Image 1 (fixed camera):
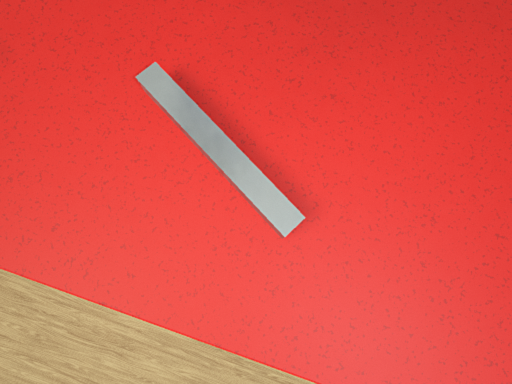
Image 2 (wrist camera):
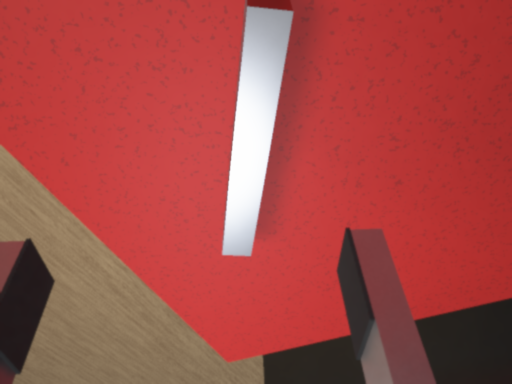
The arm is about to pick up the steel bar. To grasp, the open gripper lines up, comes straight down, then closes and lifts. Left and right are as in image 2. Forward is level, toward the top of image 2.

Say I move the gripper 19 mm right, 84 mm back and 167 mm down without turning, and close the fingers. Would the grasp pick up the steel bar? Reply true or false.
true
